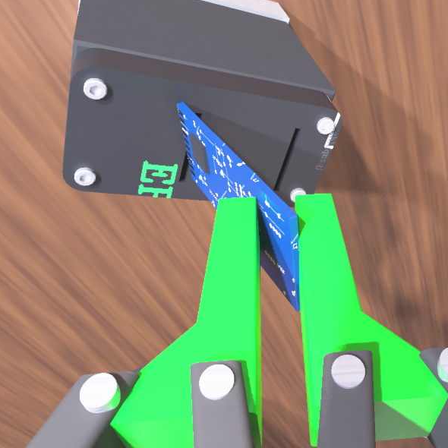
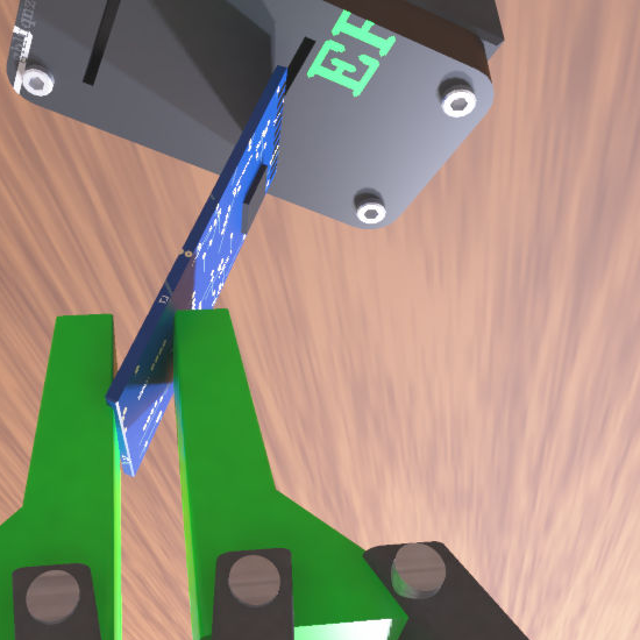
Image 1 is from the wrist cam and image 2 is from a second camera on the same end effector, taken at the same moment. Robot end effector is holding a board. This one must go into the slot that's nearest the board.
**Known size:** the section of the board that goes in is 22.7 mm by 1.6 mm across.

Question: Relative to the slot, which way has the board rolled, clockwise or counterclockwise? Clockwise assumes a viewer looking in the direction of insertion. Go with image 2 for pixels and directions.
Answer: Counterclockwise
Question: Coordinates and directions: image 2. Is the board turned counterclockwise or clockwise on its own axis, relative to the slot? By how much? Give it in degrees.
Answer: Counterclockwise, 20°
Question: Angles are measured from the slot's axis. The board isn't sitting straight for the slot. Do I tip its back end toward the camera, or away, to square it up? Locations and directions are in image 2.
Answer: Toward
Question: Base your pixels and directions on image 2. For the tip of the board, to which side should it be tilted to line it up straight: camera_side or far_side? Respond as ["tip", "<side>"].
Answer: ["tip", "far_side"]
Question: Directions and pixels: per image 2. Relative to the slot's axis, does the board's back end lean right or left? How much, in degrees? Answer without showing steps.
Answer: Left, 14°
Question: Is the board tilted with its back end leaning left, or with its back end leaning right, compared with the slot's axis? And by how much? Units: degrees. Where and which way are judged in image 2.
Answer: Left, 14°
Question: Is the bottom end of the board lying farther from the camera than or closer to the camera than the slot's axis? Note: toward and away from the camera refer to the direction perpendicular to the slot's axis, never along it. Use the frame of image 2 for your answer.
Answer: Farther
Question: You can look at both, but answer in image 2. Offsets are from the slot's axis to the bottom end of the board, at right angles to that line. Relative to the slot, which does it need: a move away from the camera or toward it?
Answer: toward
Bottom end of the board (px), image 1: (187, 141)
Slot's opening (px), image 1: (190, 149)
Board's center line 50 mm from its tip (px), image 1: (272, 238)
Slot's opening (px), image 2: (277, 97)
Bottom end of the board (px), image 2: (277, 121)
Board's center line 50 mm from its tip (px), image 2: (153, 375)
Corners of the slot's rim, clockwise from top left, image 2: (304, 36), (316, 41), (254, 150), (244, 146)
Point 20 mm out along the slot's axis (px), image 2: (269, 178)
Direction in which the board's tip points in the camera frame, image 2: [0.36, -0.77, 0.53]
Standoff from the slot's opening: 1.5 mm
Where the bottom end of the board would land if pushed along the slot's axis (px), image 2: (277, 115)
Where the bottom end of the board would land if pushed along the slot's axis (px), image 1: (186, 138)
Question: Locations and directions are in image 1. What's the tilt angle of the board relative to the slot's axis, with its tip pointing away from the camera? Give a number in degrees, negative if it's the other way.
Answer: 6
